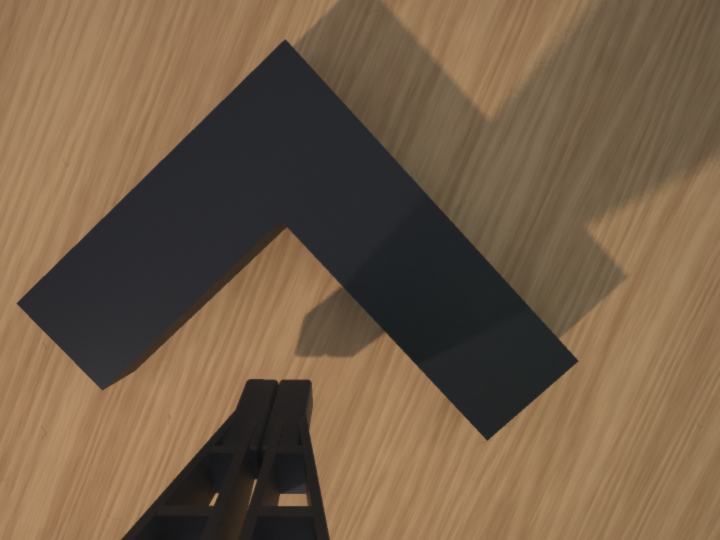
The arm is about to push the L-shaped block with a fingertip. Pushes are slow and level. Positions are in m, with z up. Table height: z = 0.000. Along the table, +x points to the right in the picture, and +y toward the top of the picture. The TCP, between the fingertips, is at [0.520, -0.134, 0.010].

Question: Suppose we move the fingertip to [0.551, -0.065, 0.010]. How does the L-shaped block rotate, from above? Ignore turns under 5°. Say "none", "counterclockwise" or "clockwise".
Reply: counterclockwise
